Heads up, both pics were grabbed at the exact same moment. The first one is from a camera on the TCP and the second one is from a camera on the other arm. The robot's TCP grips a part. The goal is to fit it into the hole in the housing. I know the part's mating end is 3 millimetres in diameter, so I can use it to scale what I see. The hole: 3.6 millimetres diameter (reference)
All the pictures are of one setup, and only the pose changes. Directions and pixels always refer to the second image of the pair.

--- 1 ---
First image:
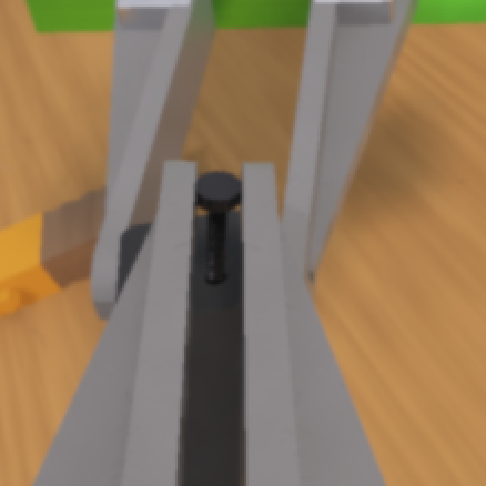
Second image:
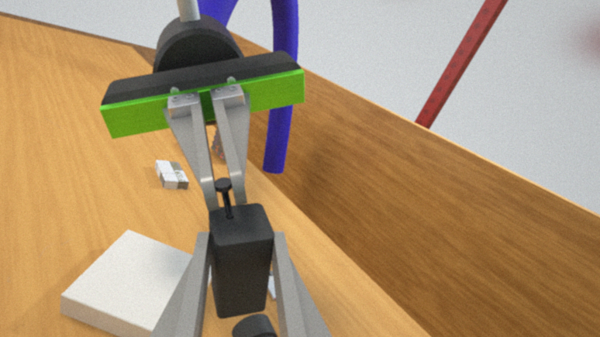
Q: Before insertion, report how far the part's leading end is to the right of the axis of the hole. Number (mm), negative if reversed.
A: 0.0
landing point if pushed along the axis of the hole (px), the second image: [229, 216]

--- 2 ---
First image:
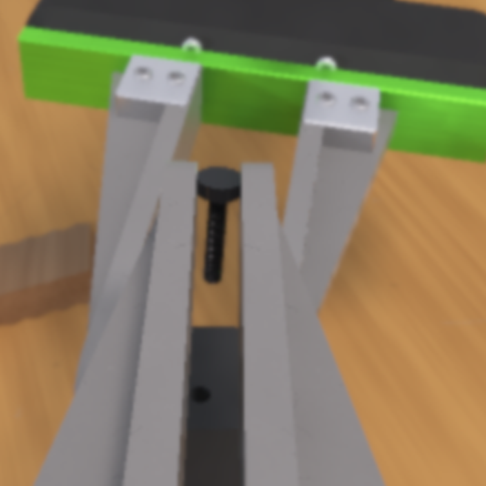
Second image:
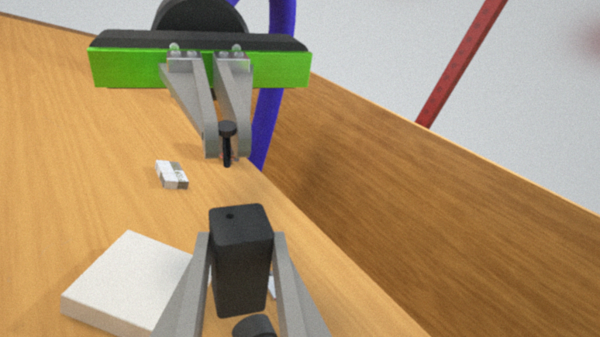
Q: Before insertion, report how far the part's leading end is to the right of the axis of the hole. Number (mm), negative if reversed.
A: -1.3
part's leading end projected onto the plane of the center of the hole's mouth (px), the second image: [226, 216]
